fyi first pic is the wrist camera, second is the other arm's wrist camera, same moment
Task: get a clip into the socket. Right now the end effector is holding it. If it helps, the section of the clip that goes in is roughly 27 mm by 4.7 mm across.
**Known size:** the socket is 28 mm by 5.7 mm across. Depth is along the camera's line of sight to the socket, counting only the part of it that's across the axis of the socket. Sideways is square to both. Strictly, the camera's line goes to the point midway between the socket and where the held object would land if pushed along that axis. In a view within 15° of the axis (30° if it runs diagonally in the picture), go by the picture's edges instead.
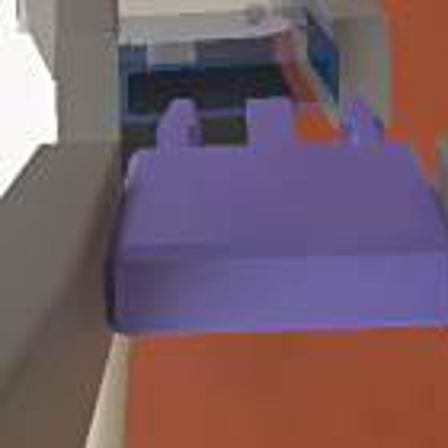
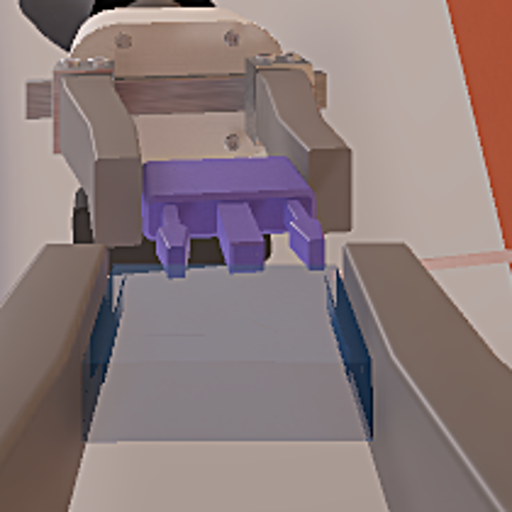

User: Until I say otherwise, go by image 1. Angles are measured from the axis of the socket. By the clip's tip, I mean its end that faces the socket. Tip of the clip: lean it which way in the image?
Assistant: Left

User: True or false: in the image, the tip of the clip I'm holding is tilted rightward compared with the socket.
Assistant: True

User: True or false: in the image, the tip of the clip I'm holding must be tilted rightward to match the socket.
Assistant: False

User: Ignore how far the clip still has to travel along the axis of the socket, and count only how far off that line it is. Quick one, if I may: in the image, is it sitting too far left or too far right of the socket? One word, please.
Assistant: right

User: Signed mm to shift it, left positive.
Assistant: 3.2 mm

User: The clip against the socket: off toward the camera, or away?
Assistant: away

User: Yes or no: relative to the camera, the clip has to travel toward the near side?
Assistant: Yes
